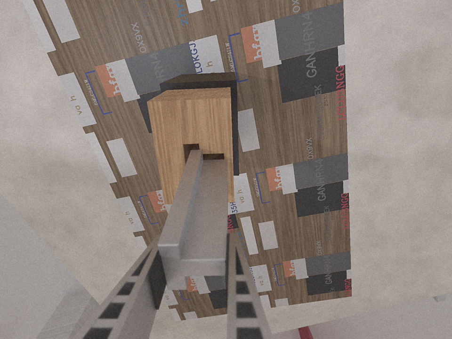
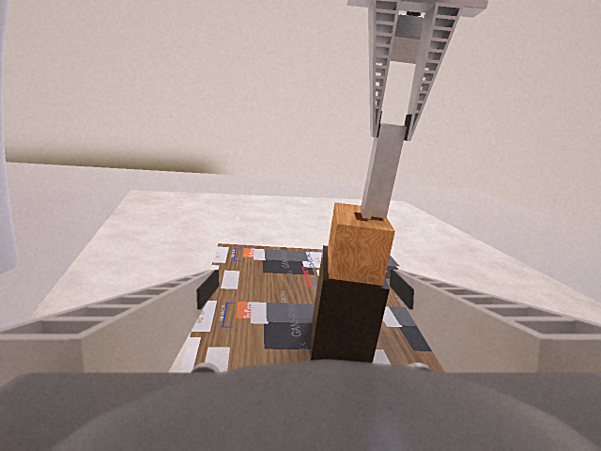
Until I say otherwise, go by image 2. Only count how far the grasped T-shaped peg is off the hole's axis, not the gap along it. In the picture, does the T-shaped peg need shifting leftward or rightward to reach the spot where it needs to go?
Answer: It needs shifting leftward.
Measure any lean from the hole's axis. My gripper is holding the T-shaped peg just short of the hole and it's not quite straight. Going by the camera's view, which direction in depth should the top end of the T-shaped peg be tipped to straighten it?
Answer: Away from the camera
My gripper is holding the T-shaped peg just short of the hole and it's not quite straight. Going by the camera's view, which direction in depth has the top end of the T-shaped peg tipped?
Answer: Toward the camera
